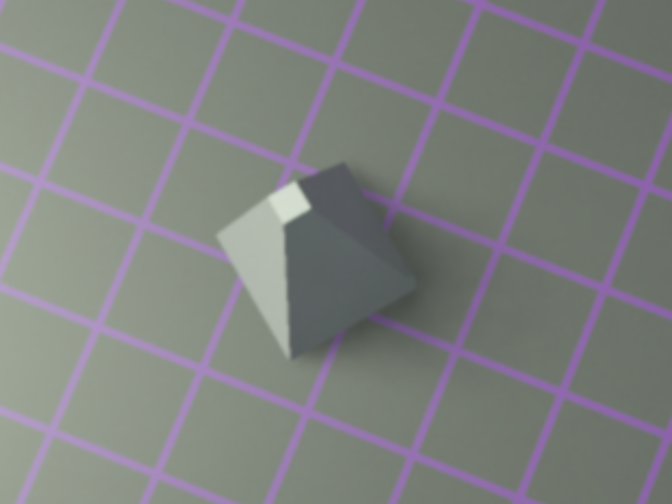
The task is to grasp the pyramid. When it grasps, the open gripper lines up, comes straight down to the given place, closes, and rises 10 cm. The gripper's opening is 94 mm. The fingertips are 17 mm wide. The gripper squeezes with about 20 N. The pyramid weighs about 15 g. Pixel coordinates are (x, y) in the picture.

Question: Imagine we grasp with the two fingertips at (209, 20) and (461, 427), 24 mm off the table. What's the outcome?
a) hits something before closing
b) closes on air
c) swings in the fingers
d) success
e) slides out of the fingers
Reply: d
